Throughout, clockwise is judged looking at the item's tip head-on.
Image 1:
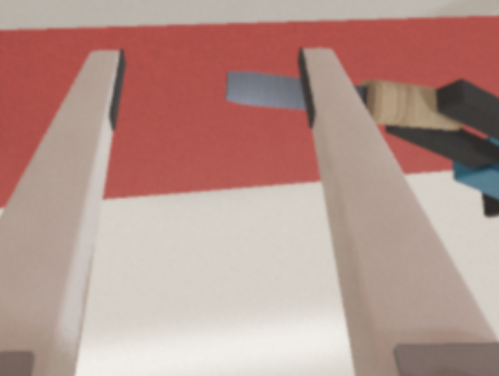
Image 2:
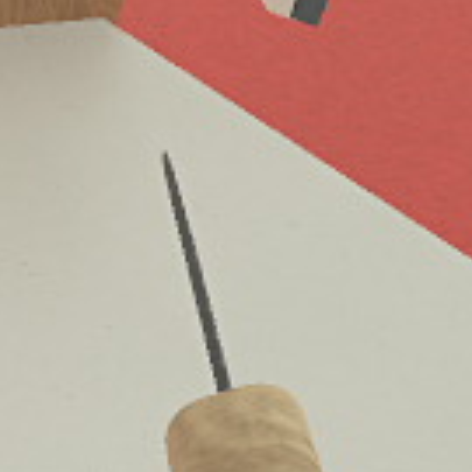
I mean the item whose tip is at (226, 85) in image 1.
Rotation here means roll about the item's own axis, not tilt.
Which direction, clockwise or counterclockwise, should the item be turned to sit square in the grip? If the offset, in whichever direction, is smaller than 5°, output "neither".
Counterclockwise

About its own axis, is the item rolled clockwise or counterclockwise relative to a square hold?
Clockwise
